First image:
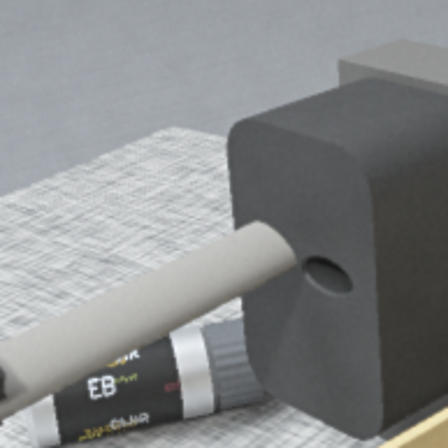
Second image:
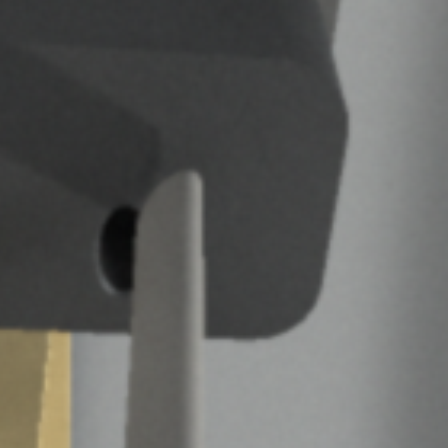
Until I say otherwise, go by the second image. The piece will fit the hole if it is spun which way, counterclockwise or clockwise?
counterclockwise
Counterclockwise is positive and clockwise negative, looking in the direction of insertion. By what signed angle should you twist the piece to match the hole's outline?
+26°
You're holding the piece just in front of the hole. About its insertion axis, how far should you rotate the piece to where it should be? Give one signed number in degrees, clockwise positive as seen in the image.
-26°
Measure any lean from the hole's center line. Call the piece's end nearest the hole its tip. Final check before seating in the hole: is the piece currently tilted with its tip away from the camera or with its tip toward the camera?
It is tilted with its tip 3° toward the camera.
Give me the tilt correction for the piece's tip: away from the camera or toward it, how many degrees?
Away from the camera, 3°
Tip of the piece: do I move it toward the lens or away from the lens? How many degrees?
Away from the lens, 3°
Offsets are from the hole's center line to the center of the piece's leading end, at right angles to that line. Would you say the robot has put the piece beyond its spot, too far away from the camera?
No
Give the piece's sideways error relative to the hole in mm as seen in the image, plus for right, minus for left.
+7 mm
